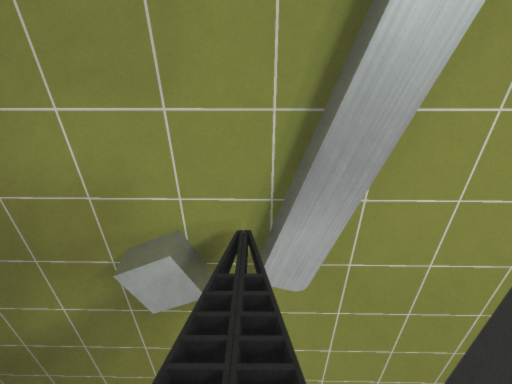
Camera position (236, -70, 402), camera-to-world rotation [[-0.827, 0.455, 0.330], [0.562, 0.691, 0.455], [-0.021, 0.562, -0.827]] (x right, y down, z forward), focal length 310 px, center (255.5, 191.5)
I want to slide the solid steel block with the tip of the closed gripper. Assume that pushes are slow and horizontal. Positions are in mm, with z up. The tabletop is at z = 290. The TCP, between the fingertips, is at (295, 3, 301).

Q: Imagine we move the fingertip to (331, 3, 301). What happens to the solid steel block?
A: It slides along with almost no turn.

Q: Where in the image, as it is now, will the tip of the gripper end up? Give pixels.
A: (182, 267)

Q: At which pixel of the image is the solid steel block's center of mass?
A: (165, 272)

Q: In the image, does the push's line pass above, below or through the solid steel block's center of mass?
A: Through it

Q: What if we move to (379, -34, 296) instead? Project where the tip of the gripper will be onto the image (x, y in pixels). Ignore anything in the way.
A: (60, 252)

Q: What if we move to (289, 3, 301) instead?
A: (255, 230)

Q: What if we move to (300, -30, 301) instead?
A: (183, 189)
